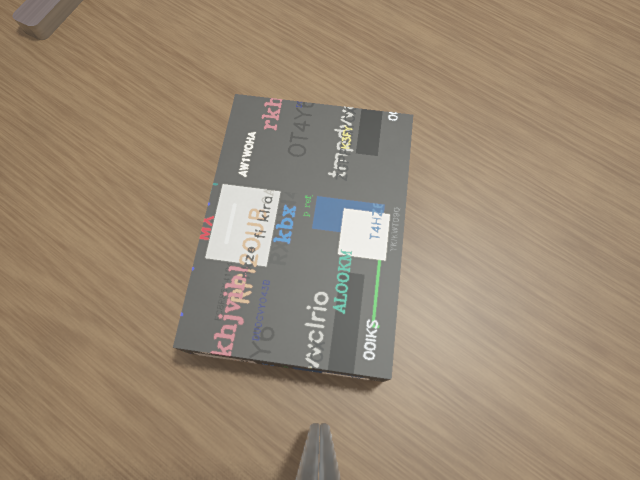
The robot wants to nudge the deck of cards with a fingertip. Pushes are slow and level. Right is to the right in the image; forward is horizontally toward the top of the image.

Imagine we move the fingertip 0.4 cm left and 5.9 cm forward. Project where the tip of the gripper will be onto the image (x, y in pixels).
(308, 246)

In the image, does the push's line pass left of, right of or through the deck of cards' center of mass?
Through it

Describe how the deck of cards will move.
It slides along with almost no turn.
